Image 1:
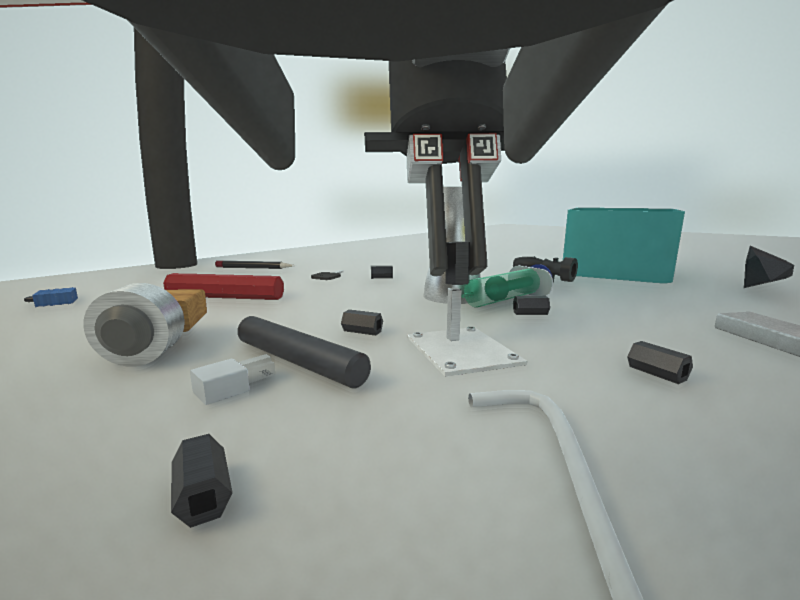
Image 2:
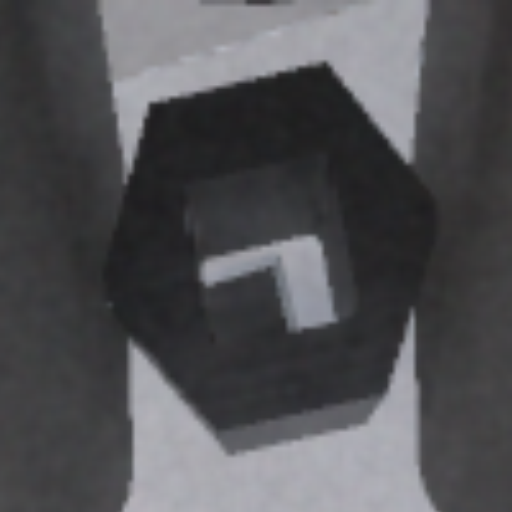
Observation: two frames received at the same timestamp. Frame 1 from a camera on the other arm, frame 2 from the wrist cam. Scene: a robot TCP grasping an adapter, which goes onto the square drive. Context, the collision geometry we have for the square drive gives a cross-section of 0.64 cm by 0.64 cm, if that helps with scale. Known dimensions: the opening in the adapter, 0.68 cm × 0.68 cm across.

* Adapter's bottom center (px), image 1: (457,283)
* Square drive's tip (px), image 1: (454,288)
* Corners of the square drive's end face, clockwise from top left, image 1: (448,287), (456,287), (460,289), (452,289)
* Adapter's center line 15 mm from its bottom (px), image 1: (457,258)
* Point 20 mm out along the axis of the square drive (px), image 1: (455,255)
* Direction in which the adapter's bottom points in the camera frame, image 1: [0.02, 0.98, 0.19]
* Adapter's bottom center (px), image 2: (271,312)
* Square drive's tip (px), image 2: (241,326)
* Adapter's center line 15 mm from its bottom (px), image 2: (270,279)
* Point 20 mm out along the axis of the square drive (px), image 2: (241,310)
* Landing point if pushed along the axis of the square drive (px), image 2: (270,315)
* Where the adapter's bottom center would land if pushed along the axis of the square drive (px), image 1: (457,288)

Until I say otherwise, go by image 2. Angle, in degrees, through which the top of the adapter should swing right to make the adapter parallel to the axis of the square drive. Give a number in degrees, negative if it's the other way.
1

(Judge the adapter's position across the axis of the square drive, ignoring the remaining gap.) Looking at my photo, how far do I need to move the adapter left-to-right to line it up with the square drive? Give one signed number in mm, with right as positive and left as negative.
-2 mm

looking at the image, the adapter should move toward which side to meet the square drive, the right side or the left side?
the left side

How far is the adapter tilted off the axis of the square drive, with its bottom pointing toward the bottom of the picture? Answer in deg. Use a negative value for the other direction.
3

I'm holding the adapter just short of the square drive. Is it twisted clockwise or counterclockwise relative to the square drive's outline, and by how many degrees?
Clockwise, 4 degrees.

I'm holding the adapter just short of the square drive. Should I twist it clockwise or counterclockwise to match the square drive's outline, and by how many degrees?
Counterclockwise, 4 degrees.

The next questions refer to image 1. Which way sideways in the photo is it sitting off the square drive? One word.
right

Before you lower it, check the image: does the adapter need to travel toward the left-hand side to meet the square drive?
Yes
